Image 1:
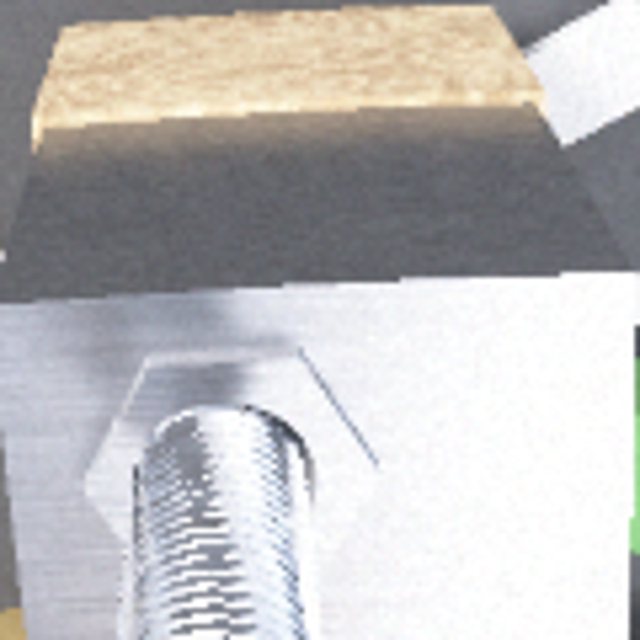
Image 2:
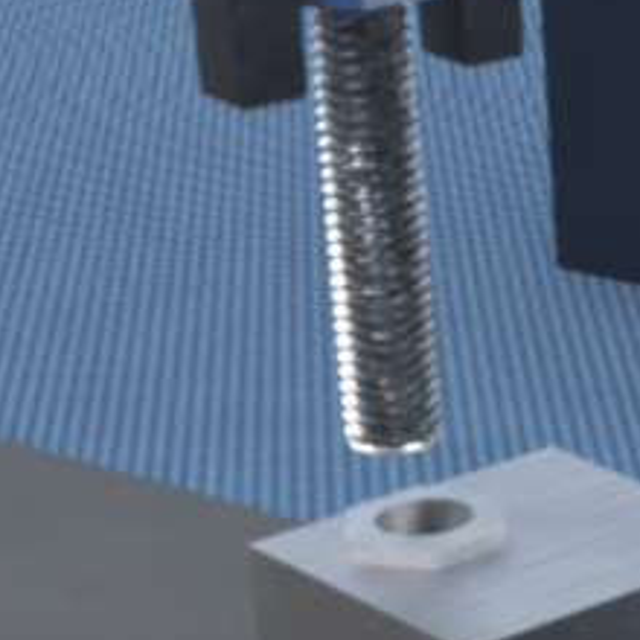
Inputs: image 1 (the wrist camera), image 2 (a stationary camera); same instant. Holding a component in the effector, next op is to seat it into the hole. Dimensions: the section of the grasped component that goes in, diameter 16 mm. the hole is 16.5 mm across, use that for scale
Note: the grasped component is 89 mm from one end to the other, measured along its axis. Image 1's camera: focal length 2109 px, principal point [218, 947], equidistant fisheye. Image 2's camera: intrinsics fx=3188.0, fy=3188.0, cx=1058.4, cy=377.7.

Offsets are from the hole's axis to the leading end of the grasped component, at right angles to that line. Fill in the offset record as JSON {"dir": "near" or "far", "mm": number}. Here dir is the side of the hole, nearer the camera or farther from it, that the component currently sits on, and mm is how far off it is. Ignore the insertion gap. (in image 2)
{"dir": "far", "mm": 4.2}
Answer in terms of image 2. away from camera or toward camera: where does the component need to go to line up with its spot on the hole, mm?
toward camera, 4.2 mm
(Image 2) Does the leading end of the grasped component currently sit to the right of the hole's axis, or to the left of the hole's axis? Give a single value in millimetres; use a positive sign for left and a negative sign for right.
3.9
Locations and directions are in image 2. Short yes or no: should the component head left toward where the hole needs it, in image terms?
No
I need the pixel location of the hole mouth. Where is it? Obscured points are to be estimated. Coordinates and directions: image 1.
[232, 482]
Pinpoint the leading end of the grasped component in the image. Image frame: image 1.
[218, 481]
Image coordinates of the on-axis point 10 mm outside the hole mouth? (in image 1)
[232, 525]
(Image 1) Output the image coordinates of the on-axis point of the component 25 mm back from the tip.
[218, 605]
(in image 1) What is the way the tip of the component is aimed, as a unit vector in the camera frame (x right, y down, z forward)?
[0.00, -0.59, 0.81]
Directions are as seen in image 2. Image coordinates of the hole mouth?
[424, 516]
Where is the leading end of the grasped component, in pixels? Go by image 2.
[394, 439]
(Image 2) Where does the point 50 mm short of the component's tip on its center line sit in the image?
[370, 146]
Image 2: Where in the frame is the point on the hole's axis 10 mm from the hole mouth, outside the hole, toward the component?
[420, 460]
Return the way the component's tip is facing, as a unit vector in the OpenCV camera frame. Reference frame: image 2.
[0.01, 0.94, 0.34]
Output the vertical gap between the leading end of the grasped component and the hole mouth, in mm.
12.5 mm
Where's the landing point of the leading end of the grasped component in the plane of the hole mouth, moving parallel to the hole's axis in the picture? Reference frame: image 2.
[400, 509]
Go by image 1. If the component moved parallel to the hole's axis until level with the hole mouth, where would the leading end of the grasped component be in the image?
[218, 430]
